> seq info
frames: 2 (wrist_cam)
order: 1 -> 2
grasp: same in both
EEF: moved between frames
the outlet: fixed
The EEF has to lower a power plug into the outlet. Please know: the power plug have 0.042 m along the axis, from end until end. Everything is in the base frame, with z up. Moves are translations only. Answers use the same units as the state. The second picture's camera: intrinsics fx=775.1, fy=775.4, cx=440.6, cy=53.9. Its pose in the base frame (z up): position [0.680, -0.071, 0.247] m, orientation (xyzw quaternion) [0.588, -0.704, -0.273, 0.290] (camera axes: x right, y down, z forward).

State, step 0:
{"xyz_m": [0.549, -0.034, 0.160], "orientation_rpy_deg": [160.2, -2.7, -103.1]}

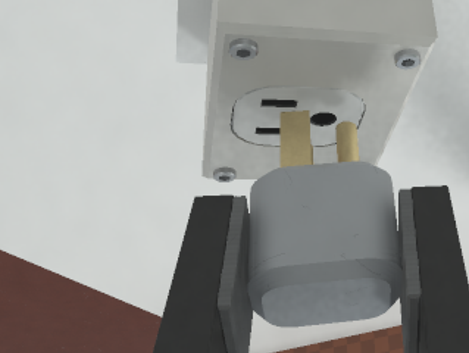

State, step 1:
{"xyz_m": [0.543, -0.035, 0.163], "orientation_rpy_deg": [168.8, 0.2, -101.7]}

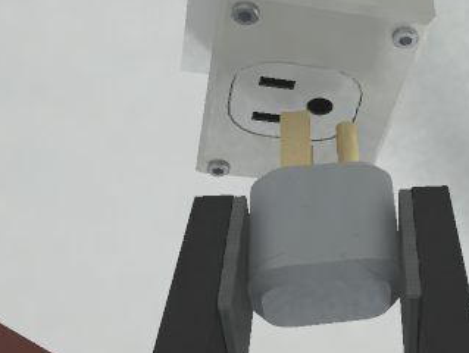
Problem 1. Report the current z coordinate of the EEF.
0.163
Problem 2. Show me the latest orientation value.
[168.8, 0.2, -101.7]
